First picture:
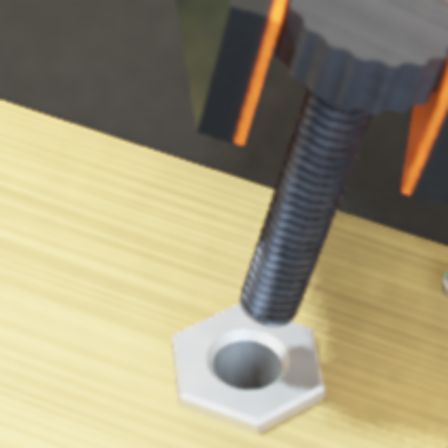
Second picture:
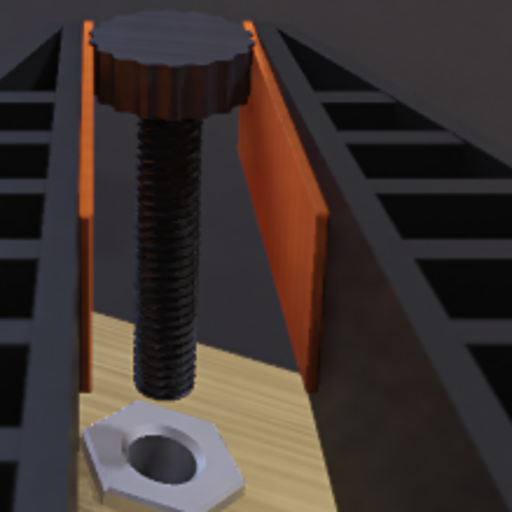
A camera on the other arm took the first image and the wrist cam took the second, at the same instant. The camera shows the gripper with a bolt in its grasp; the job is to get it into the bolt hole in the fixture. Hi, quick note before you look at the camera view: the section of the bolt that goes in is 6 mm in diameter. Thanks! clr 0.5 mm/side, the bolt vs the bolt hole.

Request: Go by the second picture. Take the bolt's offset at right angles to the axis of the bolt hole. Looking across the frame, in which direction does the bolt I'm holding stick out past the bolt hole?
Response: To the left.

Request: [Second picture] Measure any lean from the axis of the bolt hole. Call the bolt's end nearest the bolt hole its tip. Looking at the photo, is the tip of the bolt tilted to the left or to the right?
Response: To the right.

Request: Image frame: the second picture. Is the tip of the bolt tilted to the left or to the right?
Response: The tip is tilted to the right.

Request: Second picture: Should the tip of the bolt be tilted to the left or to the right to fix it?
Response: The tip should be tilted to the left.
